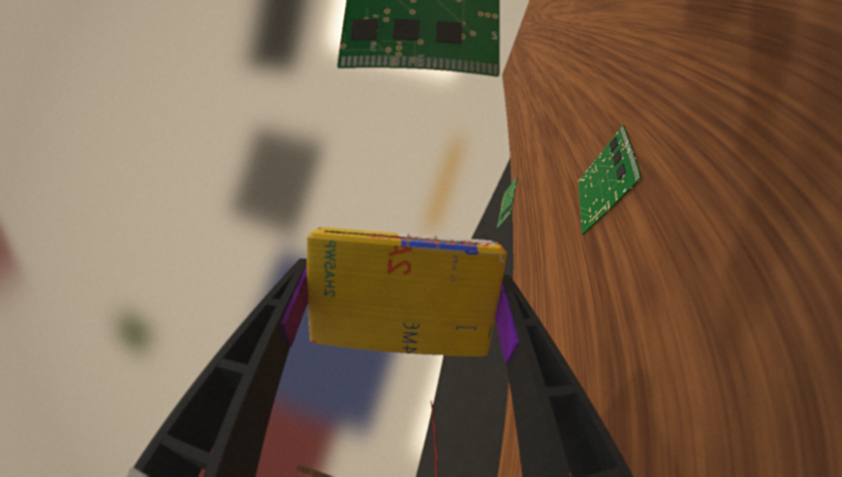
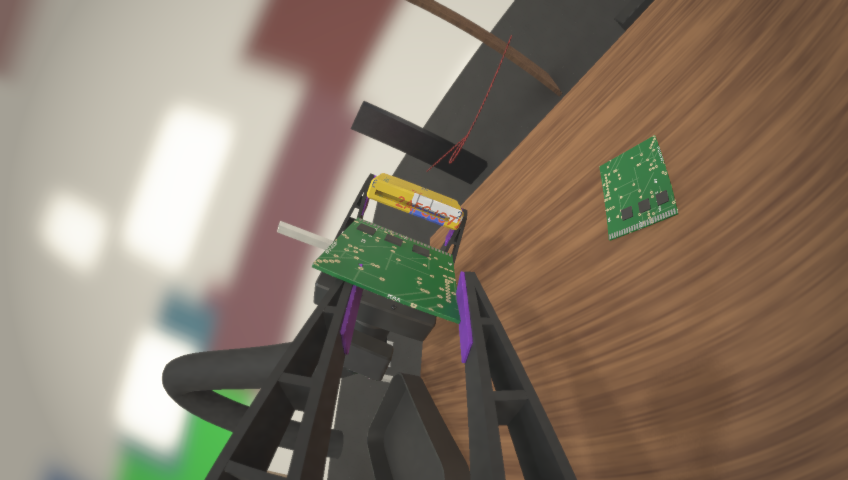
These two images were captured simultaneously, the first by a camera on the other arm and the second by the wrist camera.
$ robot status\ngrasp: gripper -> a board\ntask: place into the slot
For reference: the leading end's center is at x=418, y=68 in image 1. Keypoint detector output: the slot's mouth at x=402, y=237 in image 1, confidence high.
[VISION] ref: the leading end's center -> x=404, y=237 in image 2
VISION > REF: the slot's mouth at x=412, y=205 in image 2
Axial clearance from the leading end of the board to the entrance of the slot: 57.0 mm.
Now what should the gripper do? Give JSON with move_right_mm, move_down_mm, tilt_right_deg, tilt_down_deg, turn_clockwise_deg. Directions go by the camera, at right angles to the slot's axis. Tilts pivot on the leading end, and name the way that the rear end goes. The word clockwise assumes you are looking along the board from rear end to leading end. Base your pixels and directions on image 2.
{"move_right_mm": 1.8, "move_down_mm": -5.0, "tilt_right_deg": 2, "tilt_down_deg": 0, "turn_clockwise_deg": -1}

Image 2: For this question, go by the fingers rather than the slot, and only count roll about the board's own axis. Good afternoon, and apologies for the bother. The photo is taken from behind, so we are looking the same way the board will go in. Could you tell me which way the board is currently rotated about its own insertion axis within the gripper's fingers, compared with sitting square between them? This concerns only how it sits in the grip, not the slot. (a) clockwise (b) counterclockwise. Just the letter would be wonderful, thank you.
a
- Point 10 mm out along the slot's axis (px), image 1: x=404, y=208
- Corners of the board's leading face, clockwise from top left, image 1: x=338, y=67, x=497, y=75, x=496, y=77, x=339, y=68
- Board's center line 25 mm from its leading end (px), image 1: x=422, y=5
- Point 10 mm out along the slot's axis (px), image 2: x=411, y=208
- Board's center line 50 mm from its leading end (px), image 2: x=391, y=277
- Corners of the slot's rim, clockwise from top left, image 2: x=376, y=189, x=450, y=217, x=448, y=222, x=374, y=194
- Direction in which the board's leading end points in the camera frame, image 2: [0.04, -0.31, 0.95]
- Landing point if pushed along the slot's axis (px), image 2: x=409, y=212
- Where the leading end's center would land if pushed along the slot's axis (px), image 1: x=402, y=241

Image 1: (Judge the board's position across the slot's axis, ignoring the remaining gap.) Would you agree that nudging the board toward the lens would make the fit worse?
Yes

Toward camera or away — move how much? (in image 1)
5.3 mm away from the camera.
